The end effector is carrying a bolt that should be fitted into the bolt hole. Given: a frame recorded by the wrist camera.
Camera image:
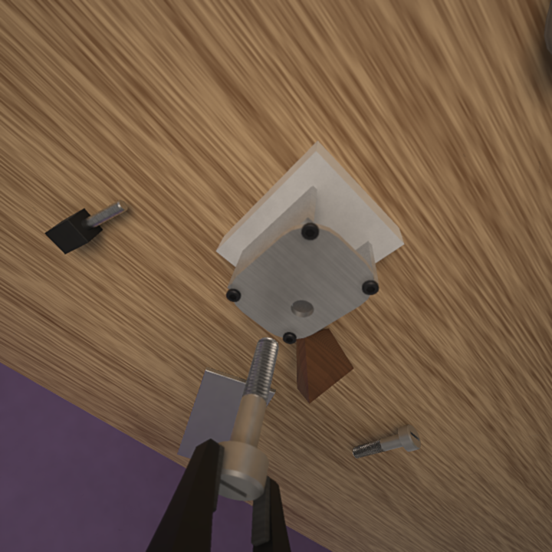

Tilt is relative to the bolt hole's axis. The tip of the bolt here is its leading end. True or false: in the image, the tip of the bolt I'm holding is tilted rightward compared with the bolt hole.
True
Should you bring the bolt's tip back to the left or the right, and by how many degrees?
The left, 2°
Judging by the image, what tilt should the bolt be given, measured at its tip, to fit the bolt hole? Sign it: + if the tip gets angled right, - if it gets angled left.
-2°
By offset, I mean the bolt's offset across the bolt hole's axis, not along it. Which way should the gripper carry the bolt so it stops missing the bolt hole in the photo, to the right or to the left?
It should carry it to the right.
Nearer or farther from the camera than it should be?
farther
